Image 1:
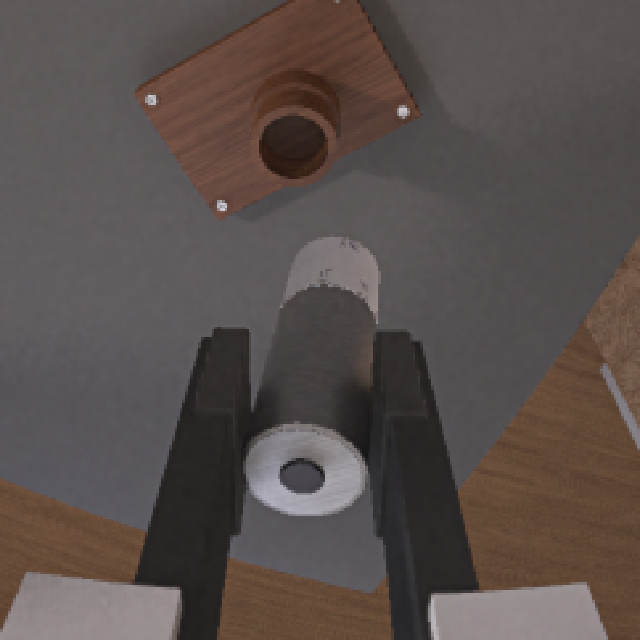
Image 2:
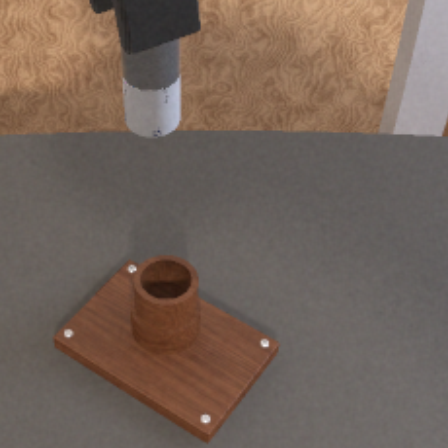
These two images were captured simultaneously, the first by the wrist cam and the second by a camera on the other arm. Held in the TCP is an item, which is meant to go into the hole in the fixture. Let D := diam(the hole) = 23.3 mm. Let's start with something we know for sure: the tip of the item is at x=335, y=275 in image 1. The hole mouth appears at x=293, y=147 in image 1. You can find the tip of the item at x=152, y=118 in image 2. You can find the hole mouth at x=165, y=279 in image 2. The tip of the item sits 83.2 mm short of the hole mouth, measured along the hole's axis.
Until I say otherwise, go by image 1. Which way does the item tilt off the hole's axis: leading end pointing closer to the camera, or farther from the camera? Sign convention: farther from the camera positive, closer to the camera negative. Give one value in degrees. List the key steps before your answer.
If it were straight, the item would be seen about 31° from end-on
It's seen about 28° from end-on
Its back end leans 31 - 28 = 3° closer to the camera, so its leading end points farther from the camera
Answer: 3

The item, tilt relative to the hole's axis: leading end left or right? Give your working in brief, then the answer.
Leading end at x=335, y=275
50 mm back along its center line: x=314, y=401
If it were straight, that would be at x=341, y=414
The difference has a component of 27.2 px left
At about 5.49 px/mm, that's 27.2 / 5.49 = 5.0 mm
Its back end leans asin(5.0 / 50) = 6° that way, so its leading end points right
Answer: right

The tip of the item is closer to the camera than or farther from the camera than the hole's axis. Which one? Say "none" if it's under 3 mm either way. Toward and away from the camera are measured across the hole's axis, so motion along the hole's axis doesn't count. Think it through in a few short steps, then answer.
Image 1: leading end at x=335, y=275, hole at x=293, y=147
Image 2: leading end at x=152, y=118, hole at x=165, y=279
Let g be the gap along the axis, d the offset away from image 1's camera, and s the offset to the right in image 1
s ≈ 11.7 mm
In image 1 it looks 29.9 mm out along the axis: 0.37 g + 0.93 d - 0.06 s = 29.9
In image 2 it looks 61.4 mm out along the axis: 0.64 g + 0.32 d + 0.69 s = 61.4
Solving: g = 83.5 mm, d = -0.3 mm
Answer: none
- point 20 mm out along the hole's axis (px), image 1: x=292, y=171
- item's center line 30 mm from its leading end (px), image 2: x=150, y=58
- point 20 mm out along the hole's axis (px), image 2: x=166, y=249
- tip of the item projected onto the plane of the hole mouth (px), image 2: x=154, y=261
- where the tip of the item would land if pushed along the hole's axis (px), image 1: x=328, y=145
